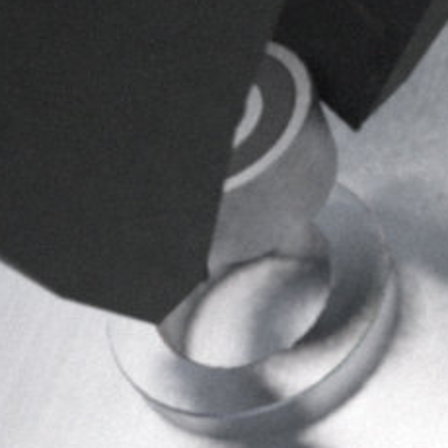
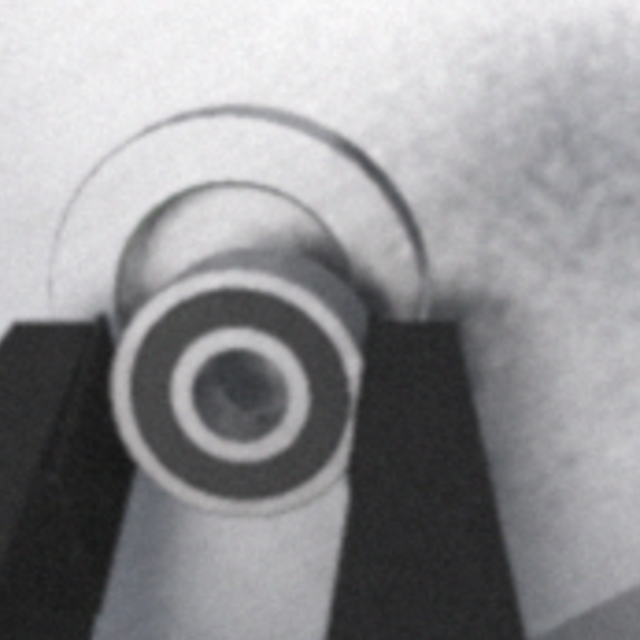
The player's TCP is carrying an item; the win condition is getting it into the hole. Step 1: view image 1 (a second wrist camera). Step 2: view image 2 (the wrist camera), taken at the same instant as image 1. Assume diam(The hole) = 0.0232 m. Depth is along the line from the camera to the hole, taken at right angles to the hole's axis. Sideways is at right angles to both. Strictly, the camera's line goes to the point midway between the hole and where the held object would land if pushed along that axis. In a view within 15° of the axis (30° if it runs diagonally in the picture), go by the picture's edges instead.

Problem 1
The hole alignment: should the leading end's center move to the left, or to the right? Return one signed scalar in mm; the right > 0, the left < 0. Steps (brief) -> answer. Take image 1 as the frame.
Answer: Leading end at (240, 181), hole at (240, 284)
Gap along the axis ≈ 16.2 mm
Pushed straight in, it lands at (280, 265)
Its miss has a component of 44.3 px to the right
Scale that way ≈ 7.95 px/mm
Offset = 44.3 / 7.95 = 5.6 mm
=> -5.6

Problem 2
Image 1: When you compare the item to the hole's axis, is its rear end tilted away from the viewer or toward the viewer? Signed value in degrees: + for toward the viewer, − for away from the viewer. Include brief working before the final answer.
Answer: If it were straight, the item would be seen about 45° from end-on
It's seen about 47° from end-on
Its rear end leans 47 - 45 = 2° away from the viewer, so its leading end points toward the viewer
=> -2

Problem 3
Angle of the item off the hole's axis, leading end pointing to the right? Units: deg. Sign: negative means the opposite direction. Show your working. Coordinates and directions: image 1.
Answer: Leading end at (240, 181)
10 mm back along its center line: (208, 117)
If it were straight, that would be at (209, 119)
The difference has a component of 0.8 px to the left
At about 9.73 px/mm, that's 0.8 / 9.73 = 0.1 mm
Its rear end leans asin(0.1 / 10) = 1° that way, so its leading end points to the right
=> 1
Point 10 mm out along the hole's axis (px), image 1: (214, 237)
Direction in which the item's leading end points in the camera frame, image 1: [0.33, 0.46, 0.82]
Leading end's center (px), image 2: (260, 368)
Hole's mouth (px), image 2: (236, 302)
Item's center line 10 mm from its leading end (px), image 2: (240, 395)
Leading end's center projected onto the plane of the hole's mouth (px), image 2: (289, 325)

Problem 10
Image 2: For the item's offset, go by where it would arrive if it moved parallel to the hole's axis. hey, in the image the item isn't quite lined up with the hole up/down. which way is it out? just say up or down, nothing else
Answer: down

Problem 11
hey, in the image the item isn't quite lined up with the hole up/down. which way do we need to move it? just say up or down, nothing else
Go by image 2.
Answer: up
